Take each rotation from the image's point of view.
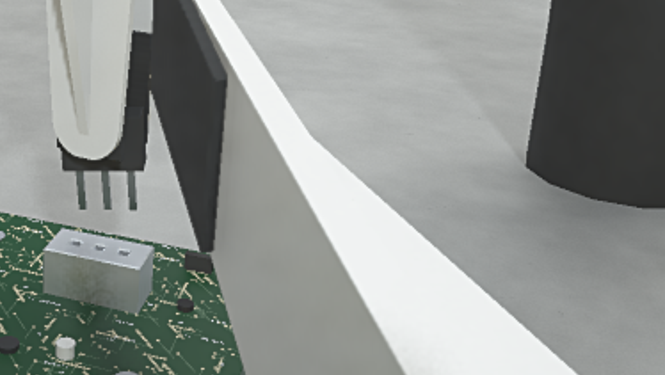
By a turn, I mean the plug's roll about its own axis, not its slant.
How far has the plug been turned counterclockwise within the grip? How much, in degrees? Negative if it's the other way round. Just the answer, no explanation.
+19
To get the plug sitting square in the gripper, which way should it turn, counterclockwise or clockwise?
Clockwise
